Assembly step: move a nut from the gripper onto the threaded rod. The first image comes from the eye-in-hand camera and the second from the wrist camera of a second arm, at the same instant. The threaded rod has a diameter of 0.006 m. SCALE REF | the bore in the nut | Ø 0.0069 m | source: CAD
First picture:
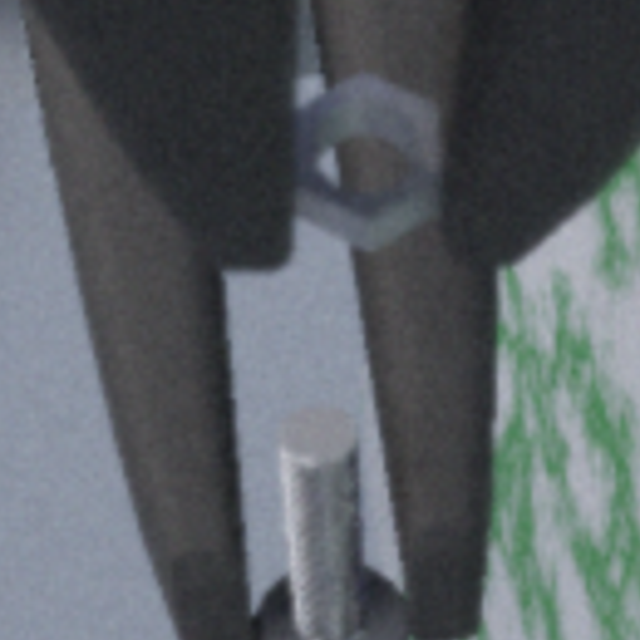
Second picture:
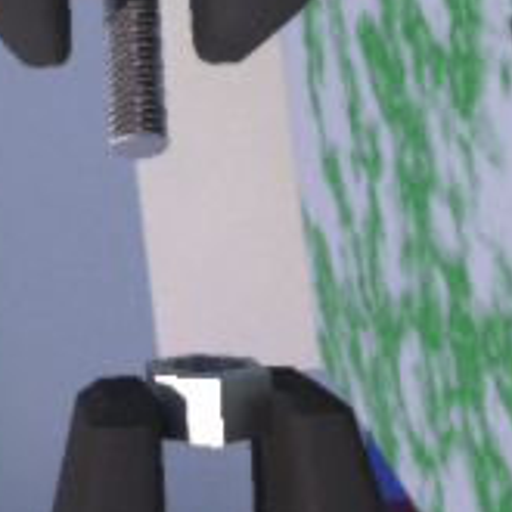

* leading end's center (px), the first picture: (365,179)
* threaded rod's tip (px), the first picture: (318,433)
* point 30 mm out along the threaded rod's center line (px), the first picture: (295,112)
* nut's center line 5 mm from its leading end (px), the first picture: (366,145)
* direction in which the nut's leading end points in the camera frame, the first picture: [0.01, 0.49, 0.87]
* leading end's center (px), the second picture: (206,364)
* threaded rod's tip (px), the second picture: (138,148)
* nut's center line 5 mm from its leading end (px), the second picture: (208,427)
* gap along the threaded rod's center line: 20.9 mm
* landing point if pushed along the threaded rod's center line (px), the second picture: (189,133)
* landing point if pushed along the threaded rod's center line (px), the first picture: (375,392)
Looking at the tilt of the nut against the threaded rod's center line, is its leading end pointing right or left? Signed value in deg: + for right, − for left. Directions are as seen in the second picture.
3
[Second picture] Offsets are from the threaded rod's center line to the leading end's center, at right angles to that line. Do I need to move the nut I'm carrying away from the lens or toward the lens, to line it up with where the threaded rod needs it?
I need to move it away from the lens.
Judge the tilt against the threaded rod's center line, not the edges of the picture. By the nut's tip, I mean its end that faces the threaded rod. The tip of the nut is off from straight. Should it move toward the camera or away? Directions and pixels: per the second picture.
away
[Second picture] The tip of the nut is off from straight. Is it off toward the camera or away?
toward
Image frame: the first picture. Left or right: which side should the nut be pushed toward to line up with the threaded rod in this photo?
left
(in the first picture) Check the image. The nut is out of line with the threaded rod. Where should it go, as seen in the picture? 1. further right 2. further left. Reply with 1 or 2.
2
